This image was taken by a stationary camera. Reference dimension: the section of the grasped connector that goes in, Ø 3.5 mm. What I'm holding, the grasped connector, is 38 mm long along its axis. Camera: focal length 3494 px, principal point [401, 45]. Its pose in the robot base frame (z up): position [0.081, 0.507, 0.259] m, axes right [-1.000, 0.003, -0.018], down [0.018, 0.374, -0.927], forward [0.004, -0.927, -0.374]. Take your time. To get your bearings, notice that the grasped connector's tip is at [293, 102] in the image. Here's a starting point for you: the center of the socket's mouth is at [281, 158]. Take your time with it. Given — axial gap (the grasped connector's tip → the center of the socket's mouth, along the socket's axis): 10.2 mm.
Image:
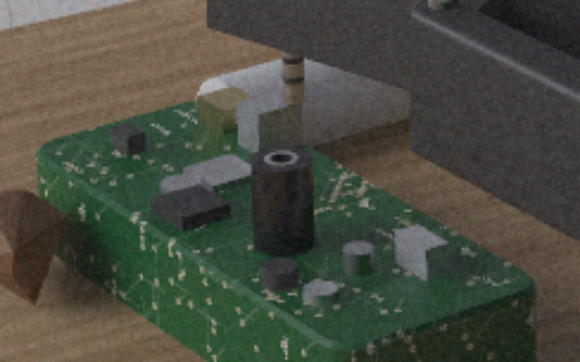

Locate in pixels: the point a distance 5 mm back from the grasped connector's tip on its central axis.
[293, 74]

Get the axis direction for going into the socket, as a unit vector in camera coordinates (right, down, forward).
[0.02, 0.93, 0.37]

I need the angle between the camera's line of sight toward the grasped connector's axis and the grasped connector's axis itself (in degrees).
62°

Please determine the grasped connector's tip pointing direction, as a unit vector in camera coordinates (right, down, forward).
[0.00, 0.89, 0.45]

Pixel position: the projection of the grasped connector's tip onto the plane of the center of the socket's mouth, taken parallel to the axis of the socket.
[295, 161]

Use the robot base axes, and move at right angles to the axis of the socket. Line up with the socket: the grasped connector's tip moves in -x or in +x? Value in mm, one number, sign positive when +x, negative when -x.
2

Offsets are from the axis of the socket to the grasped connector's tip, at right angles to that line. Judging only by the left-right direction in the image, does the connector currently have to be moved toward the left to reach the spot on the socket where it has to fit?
Yes

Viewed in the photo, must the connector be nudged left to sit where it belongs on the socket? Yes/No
Yes

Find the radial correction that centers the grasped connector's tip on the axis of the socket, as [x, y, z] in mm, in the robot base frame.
[2.3, -1.3, 0.0]

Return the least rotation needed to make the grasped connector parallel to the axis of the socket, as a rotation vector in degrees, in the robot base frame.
[5, 1, 0]

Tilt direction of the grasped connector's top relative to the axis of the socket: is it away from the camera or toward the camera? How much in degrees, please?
Hard to tell from this view: probably between 29° toward and 1° toward. I'd look again from closer, or from another side.
